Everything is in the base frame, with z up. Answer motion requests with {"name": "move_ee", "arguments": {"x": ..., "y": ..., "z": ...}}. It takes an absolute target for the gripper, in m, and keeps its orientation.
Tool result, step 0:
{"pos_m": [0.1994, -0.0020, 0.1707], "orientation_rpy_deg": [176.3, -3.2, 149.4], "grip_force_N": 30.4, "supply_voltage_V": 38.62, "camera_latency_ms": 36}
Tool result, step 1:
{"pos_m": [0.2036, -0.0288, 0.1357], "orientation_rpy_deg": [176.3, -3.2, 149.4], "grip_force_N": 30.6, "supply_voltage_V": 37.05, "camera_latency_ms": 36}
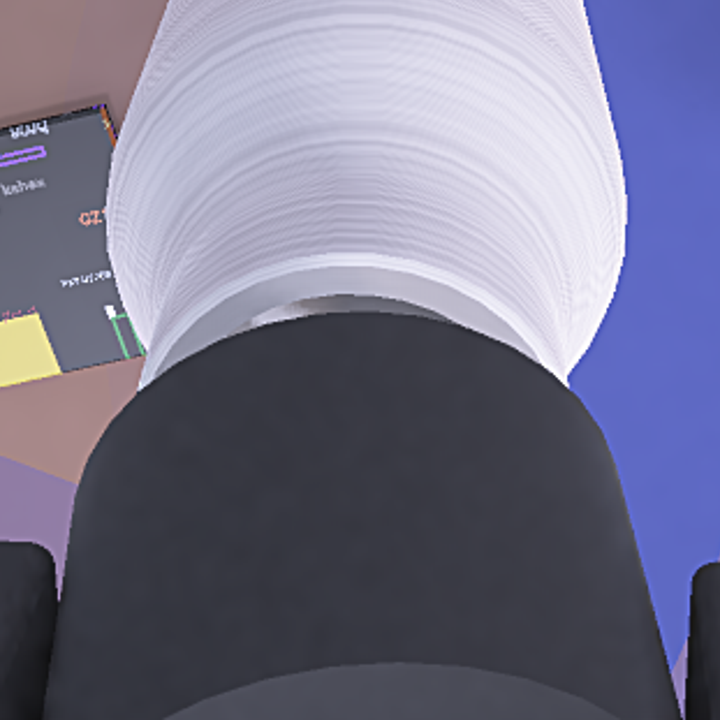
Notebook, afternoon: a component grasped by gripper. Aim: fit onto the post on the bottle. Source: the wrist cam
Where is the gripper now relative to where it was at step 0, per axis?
[0.0042, -0.0268, -0.0350]
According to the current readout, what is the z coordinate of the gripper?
0.1357 m
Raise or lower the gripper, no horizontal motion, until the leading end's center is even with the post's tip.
{"name": "move_ee", "arguments": {"x": 0.2036, "y": -0.0288, "z": 0.1251}}
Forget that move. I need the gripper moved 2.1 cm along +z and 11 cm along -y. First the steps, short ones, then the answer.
Now at [0.2036, -0.0288, 0.1357]
Move by [0.0000, -0.1100, 0.0210]
x: 0.2036 + 0.0000 = 0.2036
y: -0.0288 - 0.1100 = -0.1388
z: 0.1357 + 0.0210 = 0.1567
Answer: {"name": "move_ee", "arguments": {"x": 0.2036, "y": -0.1388, "z": 0.1567}}
